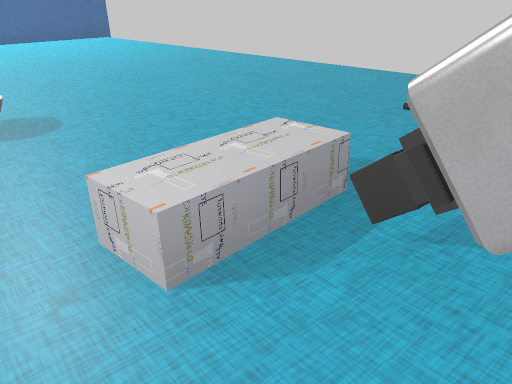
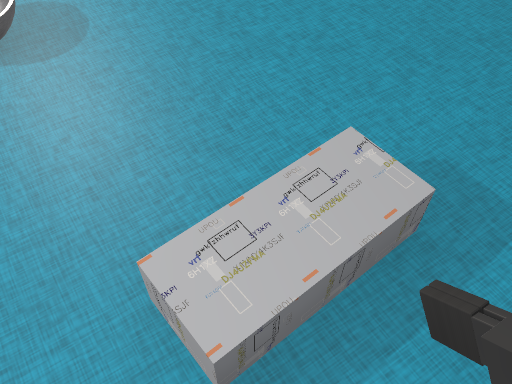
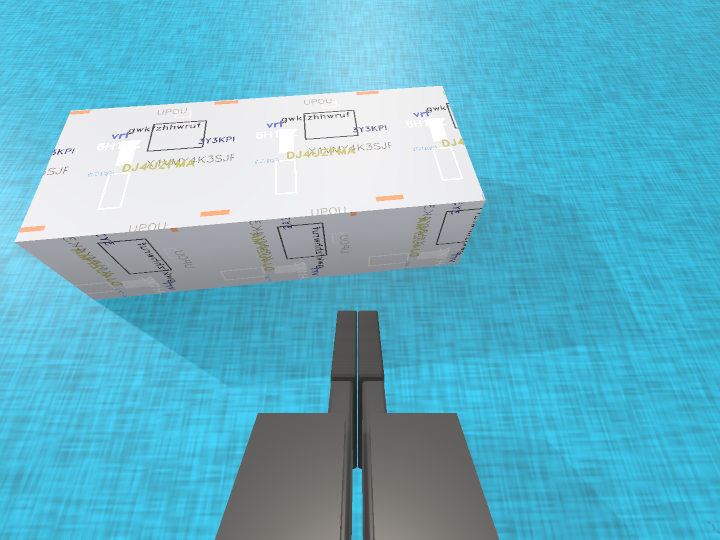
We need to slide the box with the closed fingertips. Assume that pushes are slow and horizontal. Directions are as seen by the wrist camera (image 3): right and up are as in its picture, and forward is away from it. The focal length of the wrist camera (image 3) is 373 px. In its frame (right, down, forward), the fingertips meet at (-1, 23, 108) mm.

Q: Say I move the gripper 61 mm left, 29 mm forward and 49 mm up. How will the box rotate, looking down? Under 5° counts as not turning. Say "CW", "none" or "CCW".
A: CW
